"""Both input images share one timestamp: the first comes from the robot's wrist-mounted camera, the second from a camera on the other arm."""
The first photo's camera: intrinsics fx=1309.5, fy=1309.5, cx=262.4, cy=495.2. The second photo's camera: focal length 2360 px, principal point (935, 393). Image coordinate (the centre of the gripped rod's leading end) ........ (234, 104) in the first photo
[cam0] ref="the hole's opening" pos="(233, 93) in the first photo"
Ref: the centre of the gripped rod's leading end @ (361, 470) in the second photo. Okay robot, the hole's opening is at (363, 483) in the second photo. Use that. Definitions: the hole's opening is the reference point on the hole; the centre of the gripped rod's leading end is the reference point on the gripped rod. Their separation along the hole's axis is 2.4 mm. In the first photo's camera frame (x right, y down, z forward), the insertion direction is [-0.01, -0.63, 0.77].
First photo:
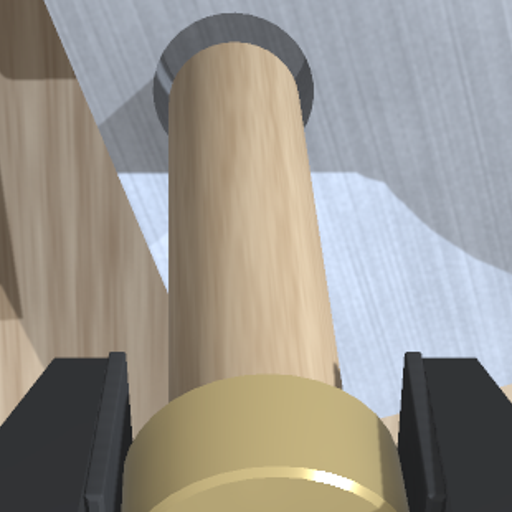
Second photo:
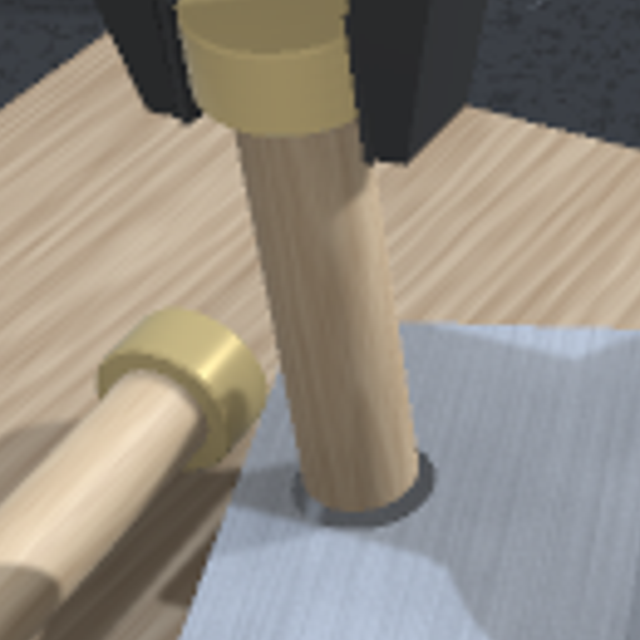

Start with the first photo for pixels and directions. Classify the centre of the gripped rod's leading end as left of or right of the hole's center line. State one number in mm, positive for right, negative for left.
+0.1

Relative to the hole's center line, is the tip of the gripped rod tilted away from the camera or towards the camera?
Towards

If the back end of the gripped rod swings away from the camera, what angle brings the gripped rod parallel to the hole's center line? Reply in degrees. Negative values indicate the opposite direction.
-4.4
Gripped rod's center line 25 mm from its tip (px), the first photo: (243, 227)
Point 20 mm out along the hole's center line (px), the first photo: (231, 173)
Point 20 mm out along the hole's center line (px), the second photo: (344, 358)
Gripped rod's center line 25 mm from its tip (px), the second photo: (335, 323)
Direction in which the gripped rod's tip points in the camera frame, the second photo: [-0.05, 0.72, 0.69]
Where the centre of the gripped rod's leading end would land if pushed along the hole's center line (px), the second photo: (363, 484)
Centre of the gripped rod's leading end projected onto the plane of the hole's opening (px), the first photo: (234, 96)

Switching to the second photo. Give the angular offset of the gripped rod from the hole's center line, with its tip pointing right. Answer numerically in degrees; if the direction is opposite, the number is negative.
+0.6

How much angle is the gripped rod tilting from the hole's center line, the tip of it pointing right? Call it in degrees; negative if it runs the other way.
+0.6
